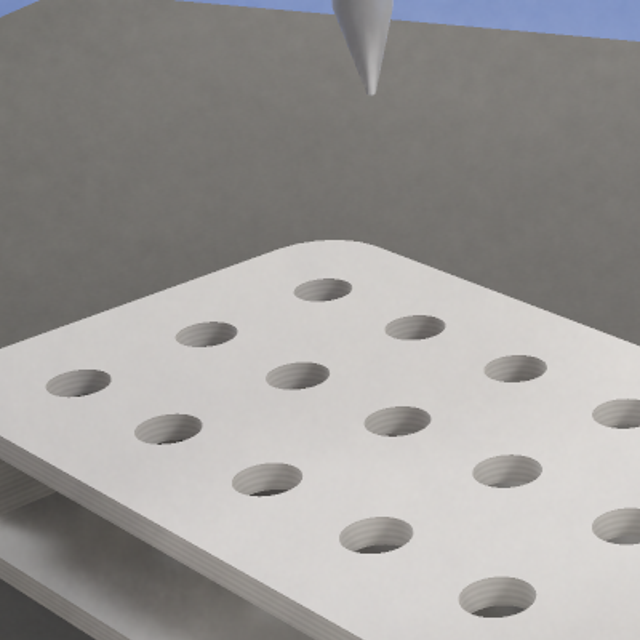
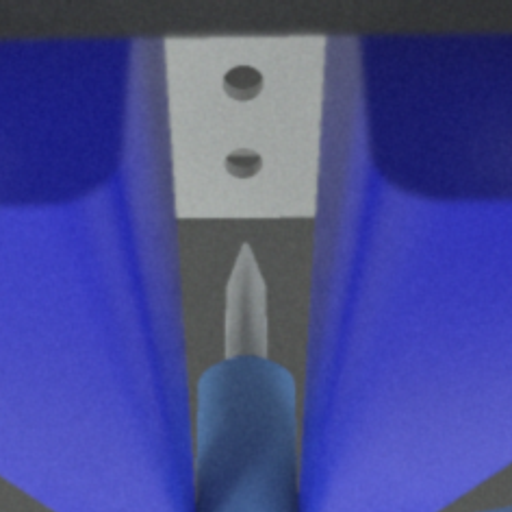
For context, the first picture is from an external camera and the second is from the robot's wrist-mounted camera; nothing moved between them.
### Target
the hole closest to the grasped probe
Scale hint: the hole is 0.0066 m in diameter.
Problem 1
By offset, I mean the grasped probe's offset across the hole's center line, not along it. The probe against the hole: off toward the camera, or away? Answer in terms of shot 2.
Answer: away
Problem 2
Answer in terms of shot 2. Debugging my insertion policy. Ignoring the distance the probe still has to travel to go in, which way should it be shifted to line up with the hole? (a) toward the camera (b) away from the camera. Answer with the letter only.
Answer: a
